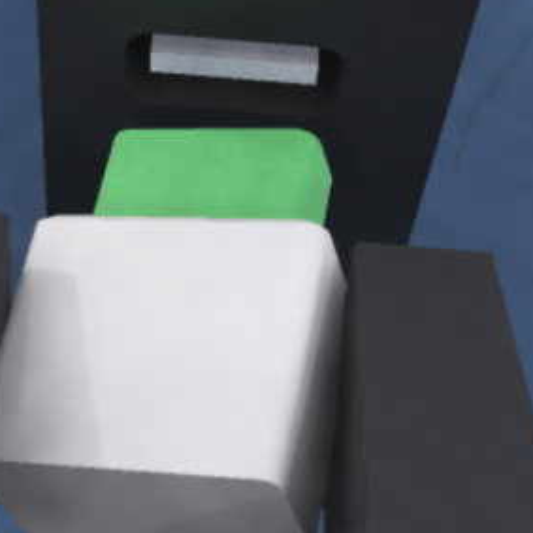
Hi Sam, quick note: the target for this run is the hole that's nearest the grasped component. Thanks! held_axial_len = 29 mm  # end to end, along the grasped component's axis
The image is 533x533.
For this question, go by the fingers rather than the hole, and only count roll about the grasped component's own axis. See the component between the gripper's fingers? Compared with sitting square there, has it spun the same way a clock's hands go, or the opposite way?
It has spun the opposite way to a clock's hands, by 18°.

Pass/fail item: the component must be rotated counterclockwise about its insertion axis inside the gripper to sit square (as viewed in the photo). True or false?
False

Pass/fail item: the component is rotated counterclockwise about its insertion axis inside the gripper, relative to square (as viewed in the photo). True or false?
True

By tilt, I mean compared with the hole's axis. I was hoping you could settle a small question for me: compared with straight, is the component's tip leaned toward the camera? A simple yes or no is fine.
Yes

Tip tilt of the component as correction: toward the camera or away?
As correction, the tip should be tilted 2° away from the camera.

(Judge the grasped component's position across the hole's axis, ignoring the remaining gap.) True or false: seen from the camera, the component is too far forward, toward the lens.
False

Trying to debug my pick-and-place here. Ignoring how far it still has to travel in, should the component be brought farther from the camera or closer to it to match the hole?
Closer

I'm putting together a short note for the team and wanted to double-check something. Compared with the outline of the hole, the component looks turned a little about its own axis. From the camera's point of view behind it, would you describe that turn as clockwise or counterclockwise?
Counterclockwise

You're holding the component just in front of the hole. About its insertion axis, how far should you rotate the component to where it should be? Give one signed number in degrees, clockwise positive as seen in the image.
+18°

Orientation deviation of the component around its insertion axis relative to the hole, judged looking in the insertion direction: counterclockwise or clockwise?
counterclockwise

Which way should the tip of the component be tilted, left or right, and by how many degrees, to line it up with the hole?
Left, 8 degrees

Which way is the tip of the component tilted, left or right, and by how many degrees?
Right, 8 degrees

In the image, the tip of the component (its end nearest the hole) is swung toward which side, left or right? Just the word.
right
